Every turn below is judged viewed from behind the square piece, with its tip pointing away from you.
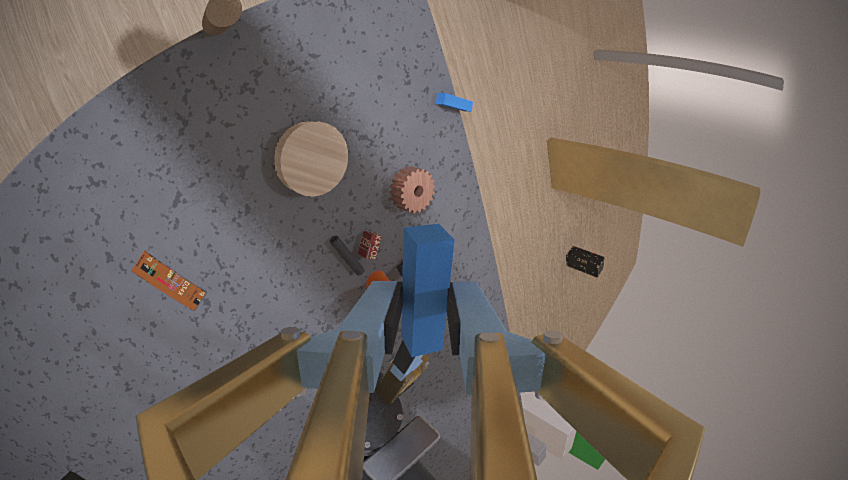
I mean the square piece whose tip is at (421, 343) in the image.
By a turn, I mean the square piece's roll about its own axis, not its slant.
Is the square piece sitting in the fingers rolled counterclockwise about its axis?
Yes
